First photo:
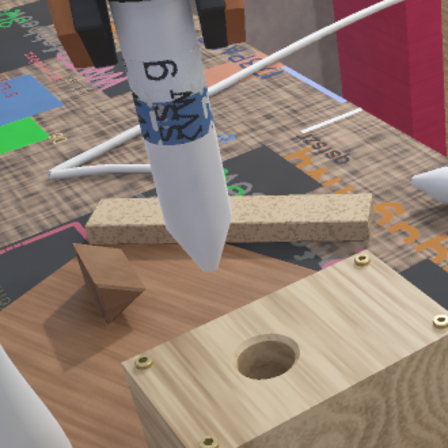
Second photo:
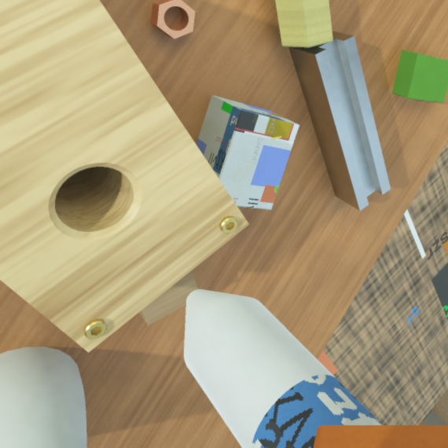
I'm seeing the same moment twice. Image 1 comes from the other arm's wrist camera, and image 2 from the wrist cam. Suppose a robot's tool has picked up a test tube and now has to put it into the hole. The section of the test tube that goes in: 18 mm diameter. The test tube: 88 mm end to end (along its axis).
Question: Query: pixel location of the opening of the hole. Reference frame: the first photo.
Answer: (265, 356)
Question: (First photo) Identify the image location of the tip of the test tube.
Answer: (209, 267)
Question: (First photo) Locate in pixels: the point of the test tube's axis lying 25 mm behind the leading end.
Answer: (192, 191)
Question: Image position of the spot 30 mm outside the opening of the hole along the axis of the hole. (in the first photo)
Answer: (250, 279)
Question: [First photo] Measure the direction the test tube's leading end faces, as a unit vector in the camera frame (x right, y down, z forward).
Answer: [0.06, 0.80, 0.60]
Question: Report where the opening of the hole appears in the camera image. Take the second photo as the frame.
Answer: (97, 201)
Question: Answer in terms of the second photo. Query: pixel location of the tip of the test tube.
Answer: (196, 298)
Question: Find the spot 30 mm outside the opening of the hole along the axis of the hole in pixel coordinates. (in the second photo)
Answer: (134, 249)
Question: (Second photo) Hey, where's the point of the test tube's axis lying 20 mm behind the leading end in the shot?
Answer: (236, 347)
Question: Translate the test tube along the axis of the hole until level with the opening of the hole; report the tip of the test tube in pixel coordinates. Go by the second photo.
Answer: (135, 225)
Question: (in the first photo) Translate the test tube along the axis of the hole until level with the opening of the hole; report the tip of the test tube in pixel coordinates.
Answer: (235, 378)
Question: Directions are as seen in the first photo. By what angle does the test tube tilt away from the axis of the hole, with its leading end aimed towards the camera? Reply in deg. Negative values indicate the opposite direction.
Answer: 0
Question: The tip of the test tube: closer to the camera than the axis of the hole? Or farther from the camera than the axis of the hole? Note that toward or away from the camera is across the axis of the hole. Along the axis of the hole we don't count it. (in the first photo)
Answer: Closer
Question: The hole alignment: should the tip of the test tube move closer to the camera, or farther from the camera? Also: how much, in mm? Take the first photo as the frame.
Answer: 7.5 mm farther
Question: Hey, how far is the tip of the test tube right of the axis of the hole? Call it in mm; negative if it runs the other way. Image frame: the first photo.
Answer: -10.5
